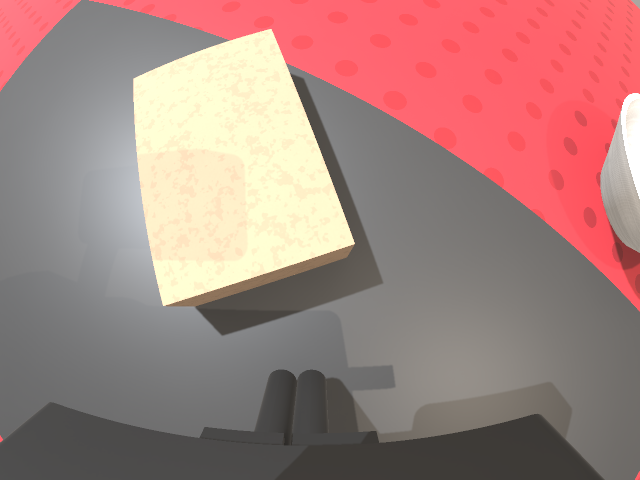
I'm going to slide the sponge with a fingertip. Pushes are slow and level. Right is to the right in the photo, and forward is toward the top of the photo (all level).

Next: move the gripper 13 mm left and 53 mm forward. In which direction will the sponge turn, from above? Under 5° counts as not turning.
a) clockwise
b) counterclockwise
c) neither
c

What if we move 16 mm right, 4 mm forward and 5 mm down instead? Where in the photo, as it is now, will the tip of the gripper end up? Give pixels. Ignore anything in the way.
[342, 374]

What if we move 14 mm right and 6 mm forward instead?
[339, 370]
